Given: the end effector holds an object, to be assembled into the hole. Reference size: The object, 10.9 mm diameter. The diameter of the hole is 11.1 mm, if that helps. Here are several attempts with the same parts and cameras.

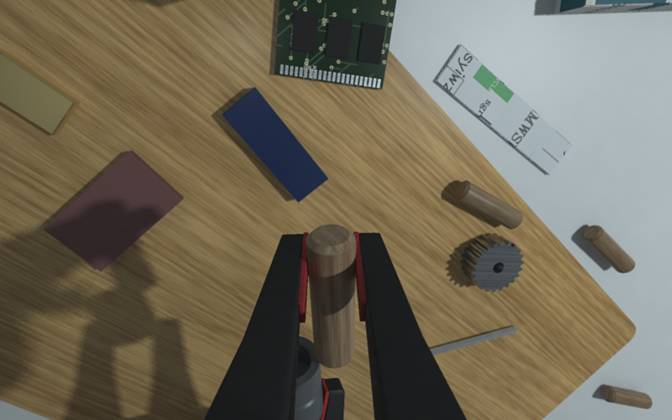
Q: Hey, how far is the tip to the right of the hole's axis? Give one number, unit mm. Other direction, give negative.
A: +12
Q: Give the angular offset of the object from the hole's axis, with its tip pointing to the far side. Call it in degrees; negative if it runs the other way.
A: 0

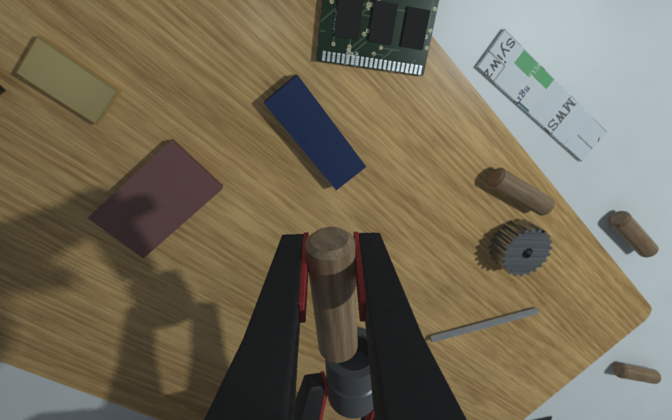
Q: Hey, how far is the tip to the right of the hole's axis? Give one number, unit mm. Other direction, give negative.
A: -4
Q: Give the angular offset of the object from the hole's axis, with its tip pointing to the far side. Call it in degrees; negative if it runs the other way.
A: 0
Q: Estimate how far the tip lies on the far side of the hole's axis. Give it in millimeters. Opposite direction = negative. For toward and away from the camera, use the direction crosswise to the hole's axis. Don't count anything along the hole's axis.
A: 0

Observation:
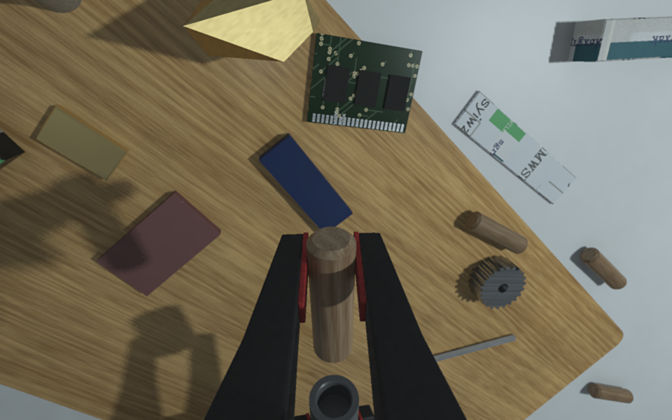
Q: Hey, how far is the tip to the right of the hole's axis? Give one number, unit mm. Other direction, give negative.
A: 0
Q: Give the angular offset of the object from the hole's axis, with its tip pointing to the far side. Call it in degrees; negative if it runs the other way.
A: 0
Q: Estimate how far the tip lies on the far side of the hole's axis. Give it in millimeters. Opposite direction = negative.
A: 0

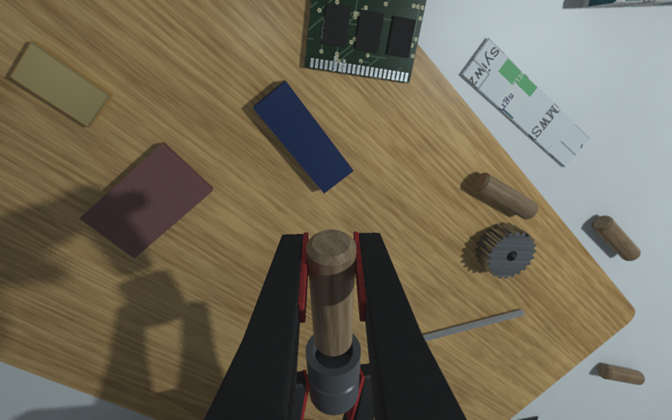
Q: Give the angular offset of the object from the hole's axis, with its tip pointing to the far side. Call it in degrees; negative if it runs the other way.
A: +5
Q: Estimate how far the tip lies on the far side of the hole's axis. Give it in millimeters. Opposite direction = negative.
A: 0

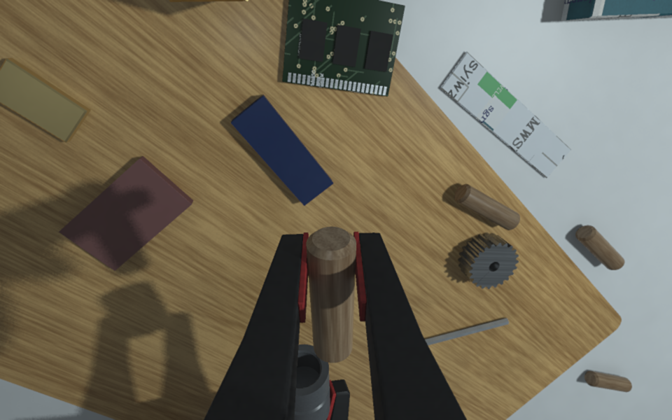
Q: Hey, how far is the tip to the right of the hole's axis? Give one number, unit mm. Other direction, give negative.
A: +9
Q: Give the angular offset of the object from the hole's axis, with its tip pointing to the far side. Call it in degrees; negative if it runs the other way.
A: 0

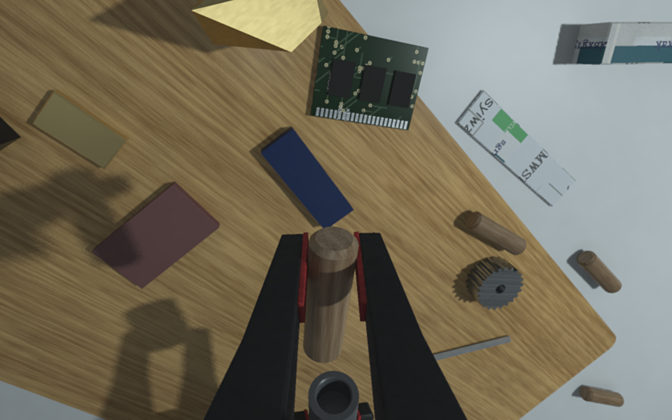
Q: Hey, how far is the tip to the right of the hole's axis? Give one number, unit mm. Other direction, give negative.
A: -4
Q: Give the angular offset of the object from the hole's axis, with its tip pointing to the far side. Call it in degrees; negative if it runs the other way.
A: 0
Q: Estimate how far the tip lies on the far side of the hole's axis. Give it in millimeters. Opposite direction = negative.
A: 0

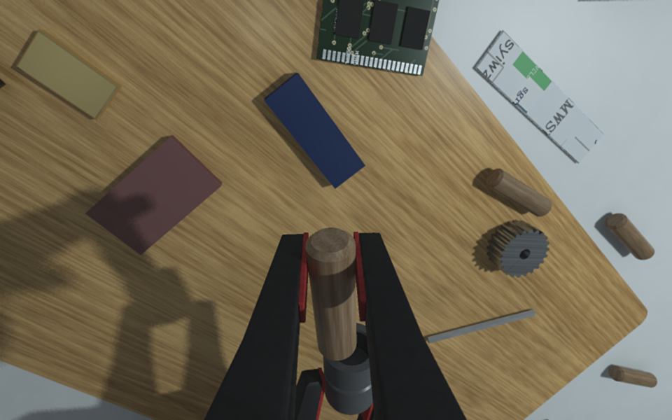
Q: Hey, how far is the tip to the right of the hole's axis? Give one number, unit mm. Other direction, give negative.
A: -4
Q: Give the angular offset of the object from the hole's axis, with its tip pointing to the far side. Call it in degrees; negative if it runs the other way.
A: +2
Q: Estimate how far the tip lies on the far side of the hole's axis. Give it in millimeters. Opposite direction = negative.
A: 0

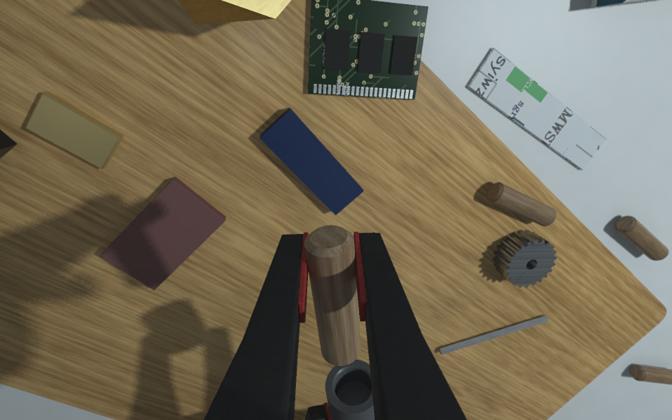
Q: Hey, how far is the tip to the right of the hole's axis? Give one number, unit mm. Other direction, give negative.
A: -2
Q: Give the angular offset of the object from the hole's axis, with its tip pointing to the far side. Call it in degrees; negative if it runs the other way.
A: -3
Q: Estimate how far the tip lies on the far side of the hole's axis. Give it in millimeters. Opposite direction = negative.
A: +2
